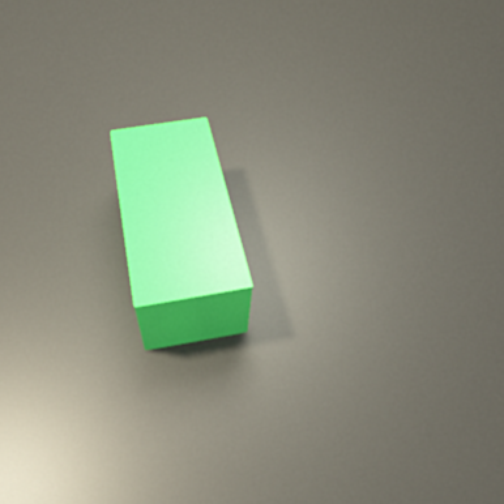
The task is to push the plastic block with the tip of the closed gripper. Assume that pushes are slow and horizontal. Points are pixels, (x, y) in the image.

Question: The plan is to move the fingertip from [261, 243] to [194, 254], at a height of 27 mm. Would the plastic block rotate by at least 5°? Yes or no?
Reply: Yes
